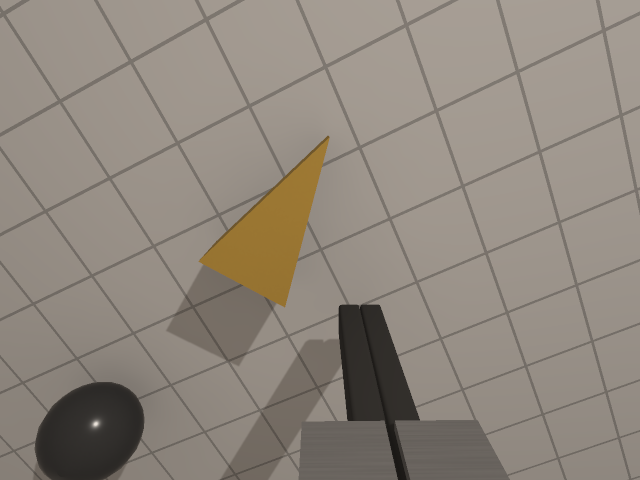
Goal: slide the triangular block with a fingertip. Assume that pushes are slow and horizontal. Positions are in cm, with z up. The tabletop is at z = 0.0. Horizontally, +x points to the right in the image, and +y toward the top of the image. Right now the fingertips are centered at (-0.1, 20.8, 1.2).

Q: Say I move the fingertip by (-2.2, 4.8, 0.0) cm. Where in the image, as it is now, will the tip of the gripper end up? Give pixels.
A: (298, 190)

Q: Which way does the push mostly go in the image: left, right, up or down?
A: up

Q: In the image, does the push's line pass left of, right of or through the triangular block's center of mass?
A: Right of it

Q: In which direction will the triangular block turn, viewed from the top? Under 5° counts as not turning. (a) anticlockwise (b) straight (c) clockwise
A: a
